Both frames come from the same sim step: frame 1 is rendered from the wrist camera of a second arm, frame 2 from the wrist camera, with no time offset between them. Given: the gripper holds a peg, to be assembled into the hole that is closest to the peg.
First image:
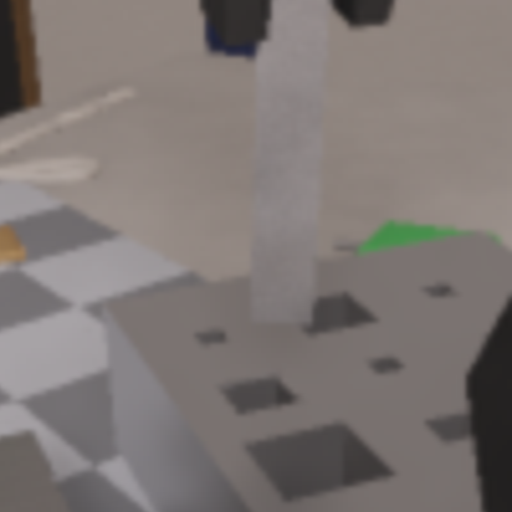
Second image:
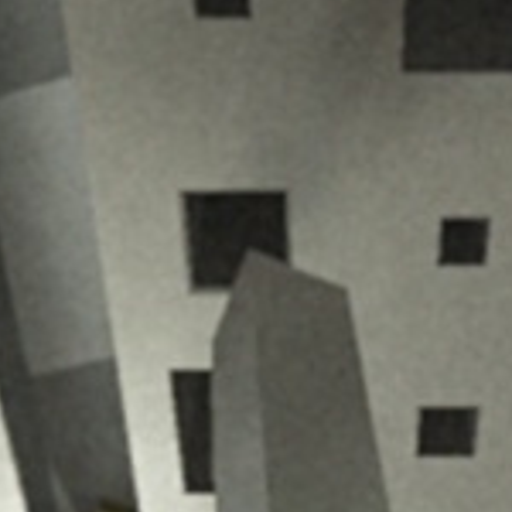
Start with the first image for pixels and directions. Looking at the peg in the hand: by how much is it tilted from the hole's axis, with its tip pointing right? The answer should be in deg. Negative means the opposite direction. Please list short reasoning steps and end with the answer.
Tip at (282, 311)
50 mm back along its center line: (291, 78)
If it were straight, that would be at (277, 81)
The difference has a component of 14.1 px right
At about 5.07 px/mm, that's 14.1 / 5.07 = 2.8 mm
Its tail end leans asin(2.8 / 50) = 3° that way, so its tip points left
Final answer: -3

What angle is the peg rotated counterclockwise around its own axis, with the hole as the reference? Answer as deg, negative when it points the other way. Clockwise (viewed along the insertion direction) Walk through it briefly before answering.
Across its tip, its midline runs from (251, 310) to (312, 312)
Matched to the hole, that would run from (253, 315) to (310, 307)
So it's rolled about 25° clockwise
Final answer: -25

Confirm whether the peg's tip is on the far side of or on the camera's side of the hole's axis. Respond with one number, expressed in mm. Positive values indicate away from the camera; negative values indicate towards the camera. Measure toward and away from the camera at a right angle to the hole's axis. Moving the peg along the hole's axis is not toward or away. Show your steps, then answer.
The first image: tip at (282, 311), hole at (259, 392)
The second image: tip at (278, 315), hole at (237, 243)
Let g be the gap along the axis, d the offset away from the first image's camera, and s the offset to the right in the first image
s ≈ 5.5 mm
In the first image it looks 17.4 mm out along the axis: 0.88 g + 0.48 d - 0.01 s = 17.4
In the second image it looks 7.8 mm out along the axis: 0.45 g - 0.87 d + 0.21 s = 7.8
Solving: g = 18.7 mm, d = 2.0 mm
Final answer: 2.0

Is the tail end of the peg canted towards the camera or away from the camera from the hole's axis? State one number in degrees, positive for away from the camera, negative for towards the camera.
3

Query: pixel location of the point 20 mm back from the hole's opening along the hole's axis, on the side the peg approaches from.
(256, 311)

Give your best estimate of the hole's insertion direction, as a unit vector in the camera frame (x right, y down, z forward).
[0.07, 0.87, 0.49]

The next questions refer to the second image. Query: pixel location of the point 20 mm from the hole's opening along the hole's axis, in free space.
(231, 318)

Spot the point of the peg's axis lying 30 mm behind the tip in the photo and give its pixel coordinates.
(292, 451)

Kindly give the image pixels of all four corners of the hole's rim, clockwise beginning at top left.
(182, 193), (286, 193), (289, 289), (192, 290)

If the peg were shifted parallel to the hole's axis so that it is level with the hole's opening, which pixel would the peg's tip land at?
(280, 244)

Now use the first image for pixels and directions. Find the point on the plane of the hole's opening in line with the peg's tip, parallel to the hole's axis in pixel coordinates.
(283, 387)

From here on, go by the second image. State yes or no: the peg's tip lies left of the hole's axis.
no

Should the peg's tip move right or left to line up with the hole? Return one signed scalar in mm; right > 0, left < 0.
-5.9
